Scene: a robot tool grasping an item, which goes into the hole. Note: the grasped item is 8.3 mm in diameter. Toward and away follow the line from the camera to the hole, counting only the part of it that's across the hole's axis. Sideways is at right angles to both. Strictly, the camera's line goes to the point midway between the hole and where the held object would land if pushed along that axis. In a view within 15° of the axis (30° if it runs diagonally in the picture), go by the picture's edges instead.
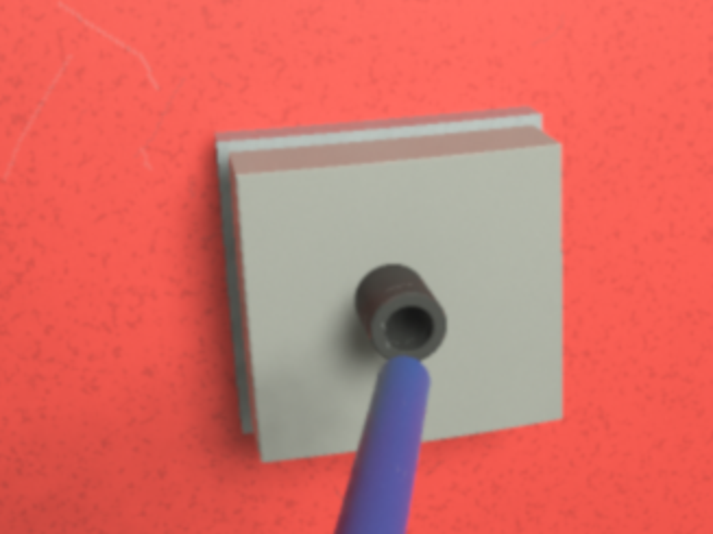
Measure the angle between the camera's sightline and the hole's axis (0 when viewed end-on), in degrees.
27
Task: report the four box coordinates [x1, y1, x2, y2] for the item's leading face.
[377, 356, 430, 404]
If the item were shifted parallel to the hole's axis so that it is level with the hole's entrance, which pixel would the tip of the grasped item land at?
(376, 329)
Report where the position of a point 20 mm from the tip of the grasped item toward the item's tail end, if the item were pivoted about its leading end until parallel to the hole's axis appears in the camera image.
(436, 439)
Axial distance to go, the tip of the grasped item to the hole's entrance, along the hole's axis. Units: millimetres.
21.0 mm
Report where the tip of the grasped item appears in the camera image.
(403, 380)
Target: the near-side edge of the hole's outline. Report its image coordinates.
(398, 309)
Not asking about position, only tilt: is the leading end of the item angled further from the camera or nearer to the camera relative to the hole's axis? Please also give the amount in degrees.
11° further
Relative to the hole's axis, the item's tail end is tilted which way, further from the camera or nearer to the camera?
Nearer
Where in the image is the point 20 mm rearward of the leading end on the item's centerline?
(391, 435)
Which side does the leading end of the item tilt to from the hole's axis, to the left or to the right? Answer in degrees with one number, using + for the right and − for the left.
15
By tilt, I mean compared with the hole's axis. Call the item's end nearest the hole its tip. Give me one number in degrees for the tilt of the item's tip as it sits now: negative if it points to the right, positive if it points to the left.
-15°
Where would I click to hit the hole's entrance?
(409, 329)
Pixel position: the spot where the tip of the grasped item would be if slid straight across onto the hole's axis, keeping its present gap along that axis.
(440, 380)
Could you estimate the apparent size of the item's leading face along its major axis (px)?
54
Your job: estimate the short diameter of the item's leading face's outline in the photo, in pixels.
48
